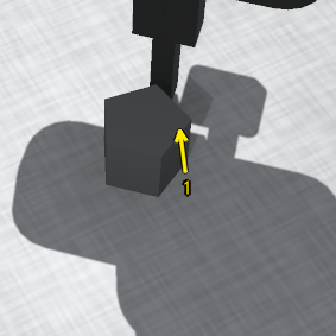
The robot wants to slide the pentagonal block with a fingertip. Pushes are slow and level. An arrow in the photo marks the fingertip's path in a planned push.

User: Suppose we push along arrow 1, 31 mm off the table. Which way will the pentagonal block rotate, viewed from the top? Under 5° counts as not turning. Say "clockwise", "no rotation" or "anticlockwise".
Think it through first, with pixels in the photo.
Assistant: The push goes from (185, 171) to (179, 131).
In the photo, it goes mostly up.
The center of mass is at (142, 141). Projected to the push's height, it's at (143, 128).
The push's line passes right of the center of mass.
Pushing up, right of the center of mass, turns it counterclockwise.
Answer: anticlockwise
